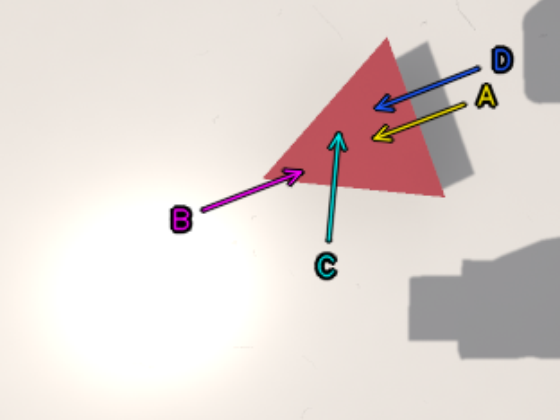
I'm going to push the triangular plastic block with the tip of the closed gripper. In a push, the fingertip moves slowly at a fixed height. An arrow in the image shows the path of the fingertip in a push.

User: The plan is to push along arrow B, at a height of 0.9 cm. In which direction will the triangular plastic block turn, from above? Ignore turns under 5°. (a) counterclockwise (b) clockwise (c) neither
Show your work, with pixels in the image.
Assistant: The push goes from [203, 210] to [300, 172].
In the image, it goes mostly right.
The center of mass is at [364, 144].
The push's line passes through the center of mass.
Pushing right, through the center of mass, slides it with almost no turn.
Answer: c
